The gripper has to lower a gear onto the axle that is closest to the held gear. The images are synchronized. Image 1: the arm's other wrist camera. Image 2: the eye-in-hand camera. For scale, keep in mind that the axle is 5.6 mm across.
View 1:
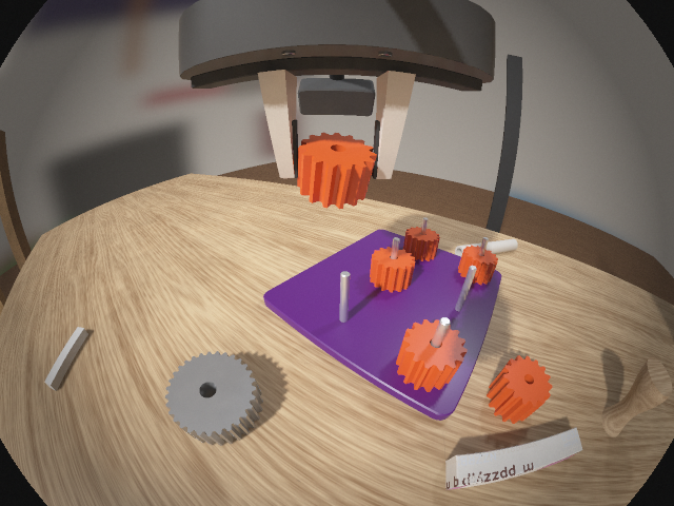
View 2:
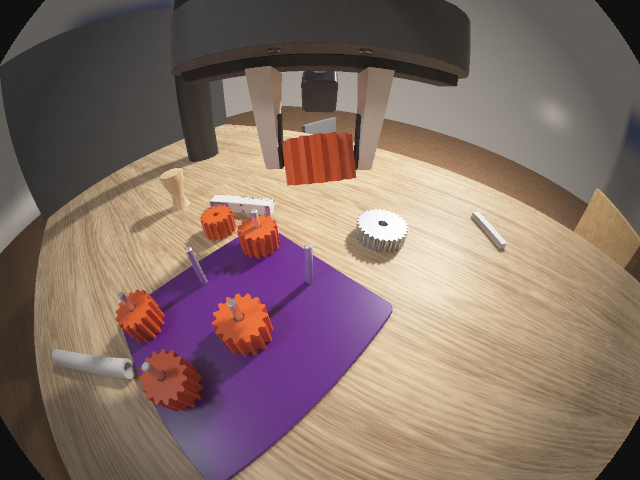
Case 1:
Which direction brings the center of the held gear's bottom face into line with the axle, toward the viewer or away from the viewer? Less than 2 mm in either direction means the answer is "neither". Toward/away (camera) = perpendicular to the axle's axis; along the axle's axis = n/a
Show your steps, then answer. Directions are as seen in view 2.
View 2: lower end at (321, 180), axle at (308, 244)
View 1: lower end at (332, 185), axle at (345, 273)
Let g be the gap along the axis, d the offset away from view 2's camera, and s the offset to the right in view 2
s ≈ 7.7 mm
In view 2 it looks 32.8 mm out along the axis: 0.74 g + 0.68 d - 0.02 s = 32.8
In view 1 it looks 44.1 mm out along the axis: 0.83 g - 0.56 d - 0.04 s = 44.1
Solving: g = 49.7 mm, d = -5.6 mm
Final answer: away

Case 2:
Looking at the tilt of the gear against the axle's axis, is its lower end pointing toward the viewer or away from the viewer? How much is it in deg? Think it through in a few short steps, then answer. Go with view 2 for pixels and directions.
If it were straight, the gear would be seen about 64° from end-on
It's seen about 86° from end-on
Its back end leans 86 - 64 = 22° away from the viewer, so its lower end points toward the viewer
Final answer: 22° toward
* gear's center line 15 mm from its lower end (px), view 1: (336, 160)
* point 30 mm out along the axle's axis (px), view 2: (307, 206)
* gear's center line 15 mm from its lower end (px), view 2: (318, 151)
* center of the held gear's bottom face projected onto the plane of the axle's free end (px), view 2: (320, 250)
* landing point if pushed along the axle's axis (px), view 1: (332, 268)
